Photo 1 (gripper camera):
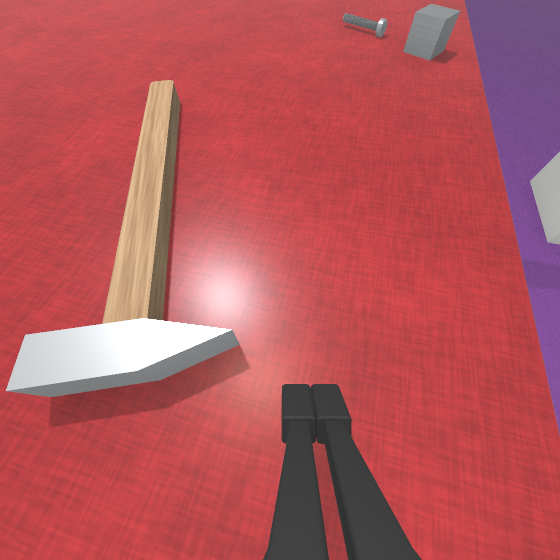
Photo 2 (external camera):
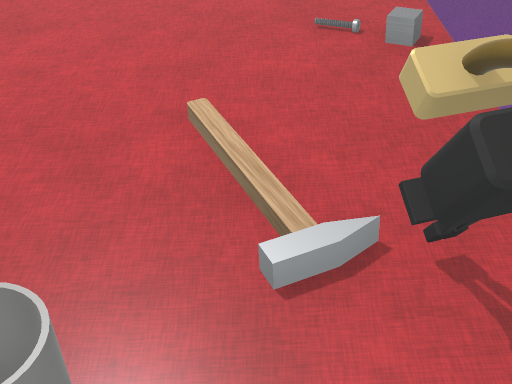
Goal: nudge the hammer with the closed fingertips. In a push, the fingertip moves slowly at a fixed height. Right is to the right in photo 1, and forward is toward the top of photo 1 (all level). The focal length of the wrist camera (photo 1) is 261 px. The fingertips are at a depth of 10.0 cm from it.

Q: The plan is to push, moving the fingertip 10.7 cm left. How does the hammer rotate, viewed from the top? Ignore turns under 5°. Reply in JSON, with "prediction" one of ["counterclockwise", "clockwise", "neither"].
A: {"prediction": "neither"}

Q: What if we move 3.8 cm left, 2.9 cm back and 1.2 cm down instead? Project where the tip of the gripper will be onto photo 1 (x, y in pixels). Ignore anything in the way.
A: [210, 482]

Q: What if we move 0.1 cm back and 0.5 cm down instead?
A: [309, 399]

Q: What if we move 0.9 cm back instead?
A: [312, 421]
